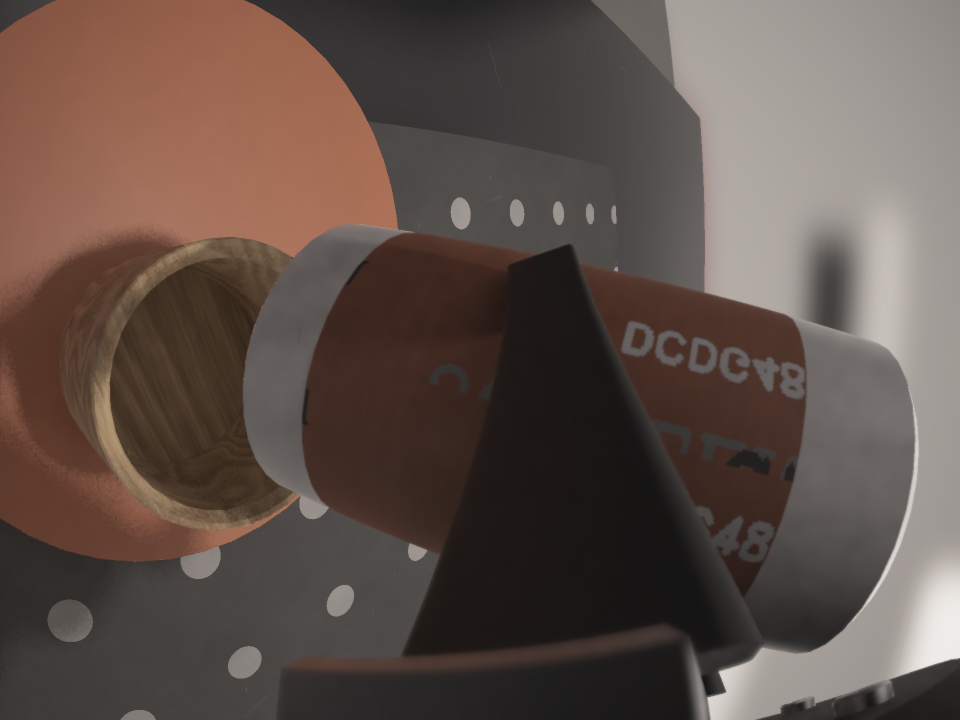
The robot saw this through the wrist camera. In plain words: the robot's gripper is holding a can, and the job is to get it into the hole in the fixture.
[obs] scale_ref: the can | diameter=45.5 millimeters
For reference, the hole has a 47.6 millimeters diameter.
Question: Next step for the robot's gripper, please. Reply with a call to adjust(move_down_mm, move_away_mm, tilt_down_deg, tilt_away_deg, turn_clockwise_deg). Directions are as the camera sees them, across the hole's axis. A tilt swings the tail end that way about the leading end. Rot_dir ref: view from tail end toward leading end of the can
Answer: adjust(9.1, -7.9, -5, -19, 0)
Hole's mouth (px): (236, 389)
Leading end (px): (331, 358)
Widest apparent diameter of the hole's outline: 258 px
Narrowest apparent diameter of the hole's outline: 221 px
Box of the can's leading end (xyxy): [243, 235, 393, 474]
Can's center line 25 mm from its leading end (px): (467, 399)
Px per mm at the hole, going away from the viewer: 4.7
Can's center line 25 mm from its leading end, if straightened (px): (444, 376)
